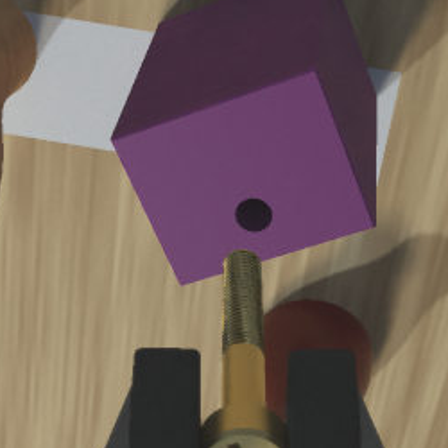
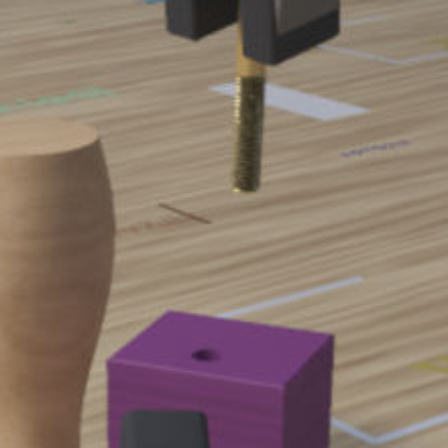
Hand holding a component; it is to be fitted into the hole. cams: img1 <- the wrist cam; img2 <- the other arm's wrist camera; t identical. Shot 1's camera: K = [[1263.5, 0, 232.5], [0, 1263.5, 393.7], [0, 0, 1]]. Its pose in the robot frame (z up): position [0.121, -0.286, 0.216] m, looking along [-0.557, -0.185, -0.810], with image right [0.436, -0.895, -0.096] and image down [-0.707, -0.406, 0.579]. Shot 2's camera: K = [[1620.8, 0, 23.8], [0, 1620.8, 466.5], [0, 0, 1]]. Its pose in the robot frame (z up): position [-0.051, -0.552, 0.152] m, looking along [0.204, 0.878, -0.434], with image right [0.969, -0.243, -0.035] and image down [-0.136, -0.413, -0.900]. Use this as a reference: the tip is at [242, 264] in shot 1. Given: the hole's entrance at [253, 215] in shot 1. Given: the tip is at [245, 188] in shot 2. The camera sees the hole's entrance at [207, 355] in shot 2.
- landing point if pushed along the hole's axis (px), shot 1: [259, 169]
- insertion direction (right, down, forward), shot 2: [0.03, 0.90, 0.43]
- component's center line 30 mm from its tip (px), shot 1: [243, 418]
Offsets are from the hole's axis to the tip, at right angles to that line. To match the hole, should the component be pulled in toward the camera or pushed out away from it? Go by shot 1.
Pushed out
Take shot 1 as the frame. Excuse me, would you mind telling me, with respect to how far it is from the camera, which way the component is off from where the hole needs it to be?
Too near the camera
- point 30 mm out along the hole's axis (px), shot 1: [234, 324]
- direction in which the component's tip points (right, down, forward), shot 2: [0.02, 0.84, 0.53]
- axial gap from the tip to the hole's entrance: 27.5 mm
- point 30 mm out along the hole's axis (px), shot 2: [210, 181]
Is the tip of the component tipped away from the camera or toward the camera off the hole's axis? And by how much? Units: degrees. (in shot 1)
toward, 3.0 degrees
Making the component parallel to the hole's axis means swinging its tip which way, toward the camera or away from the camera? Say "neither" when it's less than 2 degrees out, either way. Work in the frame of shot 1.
away
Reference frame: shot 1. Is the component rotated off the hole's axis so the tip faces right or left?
left
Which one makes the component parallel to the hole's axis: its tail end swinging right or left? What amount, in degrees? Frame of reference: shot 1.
left, 5.9 degrees
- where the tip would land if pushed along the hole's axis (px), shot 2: [241, 345]
